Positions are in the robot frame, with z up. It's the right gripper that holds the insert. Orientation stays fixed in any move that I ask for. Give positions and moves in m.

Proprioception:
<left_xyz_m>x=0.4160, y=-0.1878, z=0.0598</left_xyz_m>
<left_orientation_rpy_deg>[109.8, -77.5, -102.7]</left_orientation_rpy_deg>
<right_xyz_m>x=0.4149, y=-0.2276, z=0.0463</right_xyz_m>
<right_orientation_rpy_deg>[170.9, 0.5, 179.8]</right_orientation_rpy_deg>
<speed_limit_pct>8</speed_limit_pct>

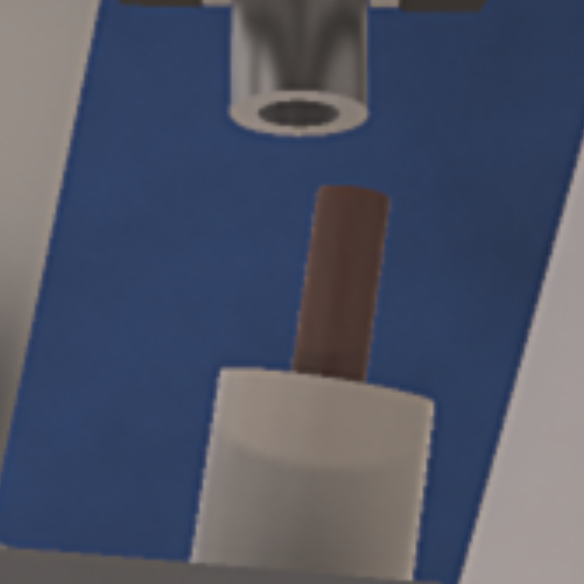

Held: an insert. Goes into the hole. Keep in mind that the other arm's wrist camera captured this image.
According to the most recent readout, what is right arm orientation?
[170.9, 0.5, 179.8]
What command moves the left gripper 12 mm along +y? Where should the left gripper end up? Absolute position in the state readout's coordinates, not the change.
x=0.4160, y=-0.1758, z=0.0598
